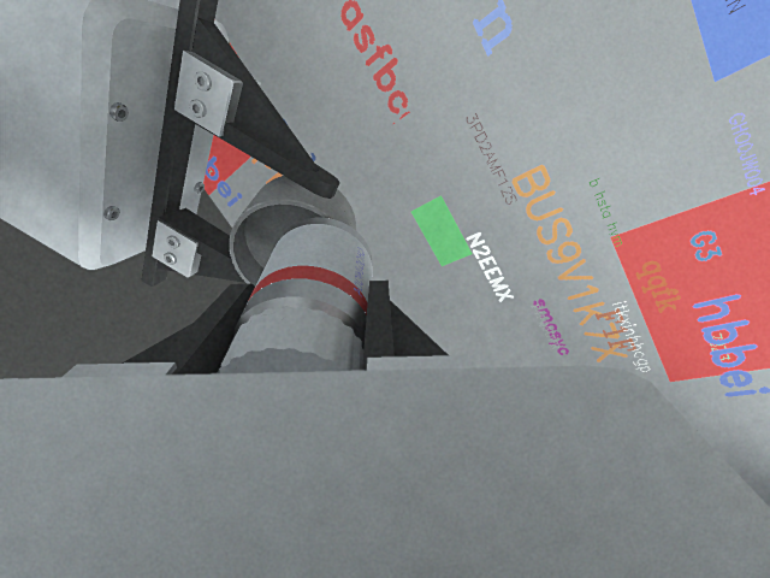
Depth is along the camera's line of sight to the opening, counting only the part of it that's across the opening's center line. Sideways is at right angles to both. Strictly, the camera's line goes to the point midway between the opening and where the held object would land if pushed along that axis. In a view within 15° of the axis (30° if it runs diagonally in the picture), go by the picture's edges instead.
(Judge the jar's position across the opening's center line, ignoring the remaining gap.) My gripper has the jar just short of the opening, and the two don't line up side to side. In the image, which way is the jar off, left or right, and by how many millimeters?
Right, 10.3 mm

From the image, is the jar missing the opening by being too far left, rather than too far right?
No

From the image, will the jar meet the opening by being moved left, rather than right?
Yes
